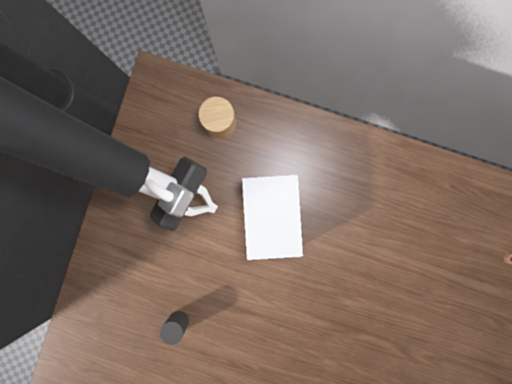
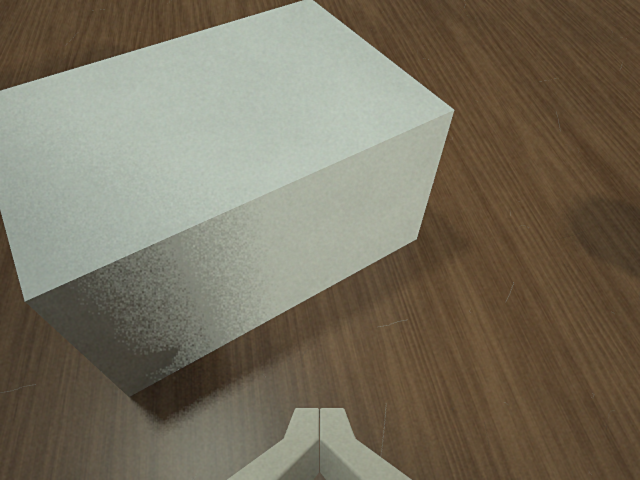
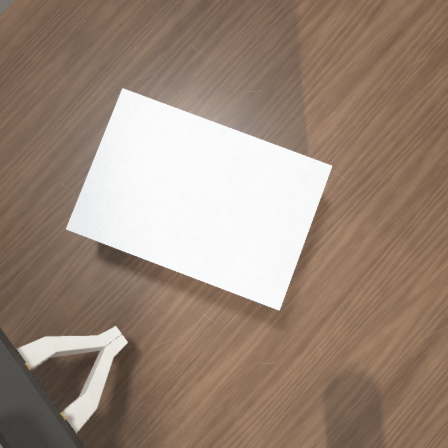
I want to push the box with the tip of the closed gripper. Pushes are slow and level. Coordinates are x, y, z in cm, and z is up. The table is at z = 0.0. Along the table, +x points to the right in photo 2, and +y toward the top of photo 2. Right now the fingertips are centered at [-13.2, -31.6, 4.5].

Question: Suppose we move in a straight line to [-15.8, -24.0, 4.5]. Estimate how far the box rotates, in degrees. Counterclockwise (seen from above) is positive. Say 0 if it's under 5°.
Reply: 0
